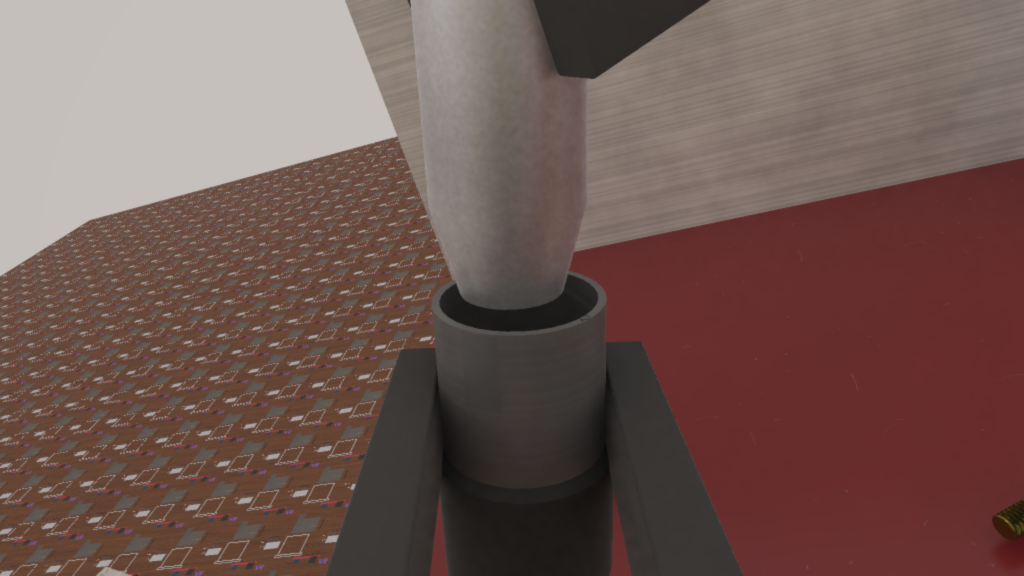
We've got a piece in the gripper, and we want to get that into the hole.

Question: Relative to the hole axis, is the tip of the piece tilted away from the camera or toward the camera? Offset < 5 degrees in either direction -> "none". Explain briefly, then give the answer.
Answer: If it were straight, the piece would be seen about 68° from end-on
It's seen about 68° from end-on
Its rear end leans 68 - 68 = 0°
So: none
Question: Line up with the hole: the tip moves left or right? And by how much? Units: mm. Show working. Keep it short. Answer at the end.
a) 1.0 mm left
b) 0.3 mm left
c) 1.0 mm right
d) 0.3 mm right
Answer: Tip at (511, 288), hole at (518, 297)
Gap along the axis ≈ 0.1 mm
Pushed straight in, it lands at (511, 289)
Its miss has a component of 6.4 px left
Scale that way ≈ 6.29 px/mm
Offset = 6.4 / 6.29 = 1.0 mm
So: c
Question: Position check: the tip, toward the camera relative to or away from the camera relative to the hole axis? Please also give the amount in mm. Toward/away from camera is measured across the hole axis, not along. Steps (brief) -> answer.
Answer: Tip at (511, 288), hole at (518, 297)
Gap along the axis ≈ 0.1 mm
Pushed straight in, it lands at (511, 289)
Its miss has a component of 7.9 px away from the camera
Scale that way ≈ 2.43 px/mm
Offset = 7.9 / 2.43 = 3.3 mm
So: Away, 3.3 mm
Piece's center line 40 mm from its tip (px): (500, 24)
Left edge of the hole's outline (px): (439, 300)
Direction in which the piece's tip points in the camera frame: [0.04, 0.92, 0.38]
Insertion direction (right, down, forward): [0.04, 0.92, 0.38]
